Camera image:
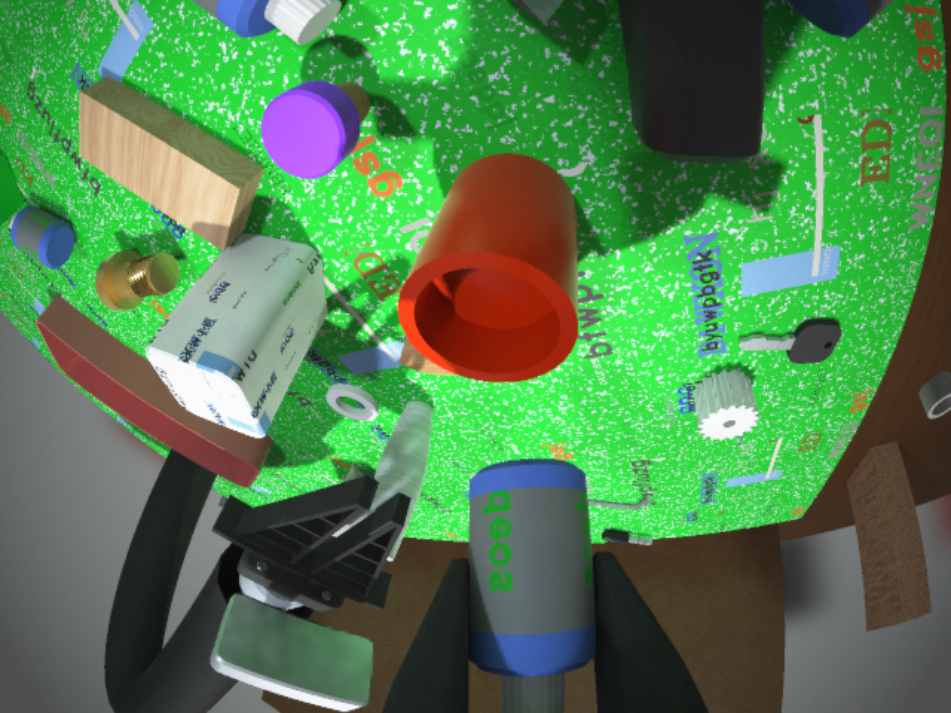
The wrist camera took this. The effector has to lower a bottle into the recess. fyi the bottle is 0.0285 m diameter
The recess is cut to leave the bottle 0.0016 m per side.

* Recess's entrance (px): [485, 327]
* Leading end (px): [527, 473]
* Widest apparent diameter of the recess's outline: 148 px
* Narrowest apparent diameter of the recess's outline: 102 px
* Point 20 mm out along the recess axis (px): [468, 405]
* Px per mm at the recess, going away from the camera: 3.2
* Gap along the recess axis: 18 mm
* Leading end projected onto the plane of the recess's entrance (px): [534, 412]

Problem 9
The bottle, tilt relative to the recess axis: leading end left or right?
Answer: Left

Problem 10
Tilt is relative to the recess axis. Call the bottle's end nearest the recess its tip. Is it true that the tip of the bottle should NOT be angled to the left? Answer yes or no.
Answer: yes

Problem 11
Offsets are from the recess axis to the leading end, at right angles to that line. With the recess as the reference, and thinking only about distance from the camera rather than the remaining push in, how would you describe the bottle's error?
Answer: Further from the camera than the target

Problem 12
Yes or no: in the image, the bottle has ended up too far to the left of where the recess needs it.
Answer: No

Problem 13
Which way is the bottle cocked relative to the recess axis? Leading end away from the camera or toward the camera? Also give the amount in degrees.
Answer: Toward, 8°

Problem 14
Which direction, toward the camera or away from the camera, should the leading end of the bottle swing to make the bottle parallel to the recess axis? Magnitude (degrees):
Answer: Away, 8°
